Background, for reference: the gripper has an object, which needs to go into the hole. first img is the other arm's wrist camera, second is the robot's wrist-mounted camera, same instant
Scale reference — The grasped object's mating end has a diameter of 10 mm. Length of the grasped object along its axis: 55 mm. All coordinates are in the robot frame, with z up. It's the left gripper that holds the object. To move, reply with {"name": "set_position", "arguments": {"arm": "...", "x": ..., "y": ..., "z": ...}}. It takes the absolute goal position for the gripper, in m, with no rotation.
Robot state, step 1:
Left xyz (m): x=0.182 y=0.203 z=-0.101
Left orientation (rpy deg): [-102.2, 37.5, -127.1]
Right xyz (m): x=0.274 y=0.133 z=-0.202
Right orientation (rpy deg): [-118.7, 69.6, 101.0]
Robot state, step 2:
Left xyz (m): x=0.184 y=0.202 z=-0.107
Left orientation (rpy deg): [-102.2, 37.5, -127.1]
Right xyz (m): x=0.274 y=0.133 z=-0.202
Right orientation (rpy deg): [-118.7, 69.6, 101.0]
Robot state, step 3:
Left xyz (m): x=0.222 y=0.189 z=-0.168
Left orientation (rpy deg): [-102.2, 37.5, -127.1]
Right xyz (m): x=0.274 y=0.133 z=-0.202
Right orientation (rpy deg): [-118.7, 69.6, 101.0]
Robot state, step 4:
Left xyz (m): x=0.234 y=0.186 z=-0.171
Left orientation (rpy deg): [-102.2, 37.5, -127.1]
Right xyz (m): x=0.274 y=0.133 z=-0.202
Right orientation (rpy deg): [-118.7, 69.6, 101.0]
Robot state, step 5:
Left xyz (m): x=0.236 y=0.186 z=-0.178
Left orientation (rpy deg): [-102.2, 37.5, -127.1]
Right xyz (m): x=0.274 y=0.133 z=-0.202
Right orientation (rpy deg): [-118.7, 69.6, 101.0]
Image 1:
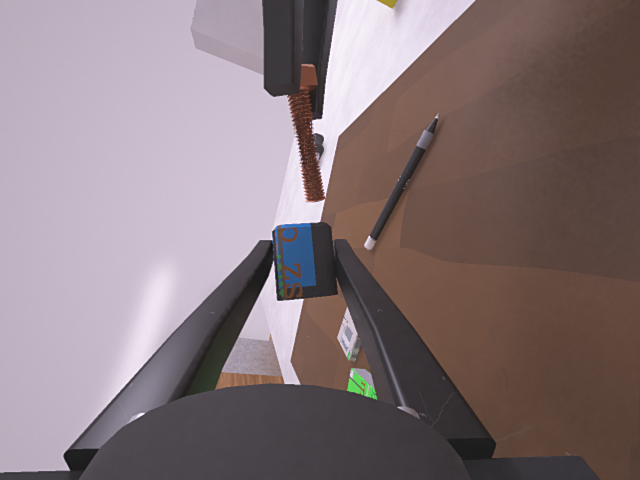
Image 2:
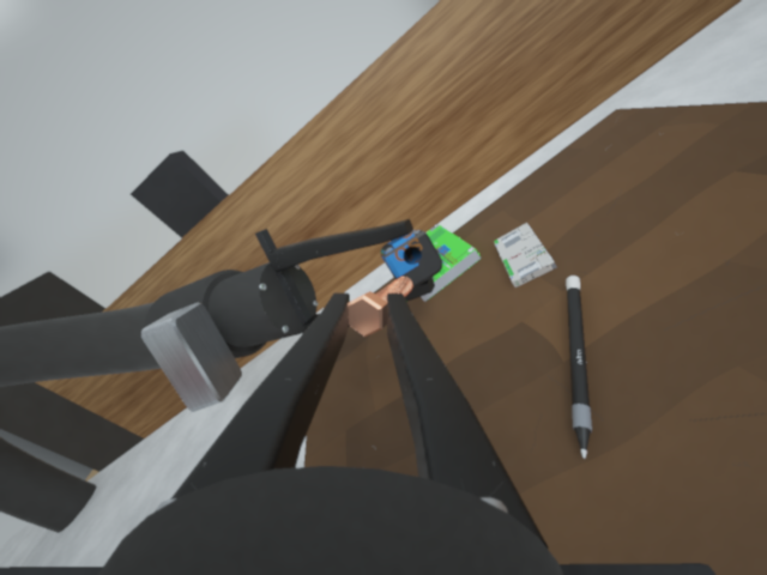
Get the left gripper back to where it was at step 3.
{"name": "set_position", "arguments": {"arm": "left", "x": 0.222, "y": 0.189, "z": -0.168}}
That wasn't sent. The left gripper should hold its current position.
{"name": "set_position", "arguments": {"arm": "left", "x": 0.236, "y": 0.186, "z": -0.178}}
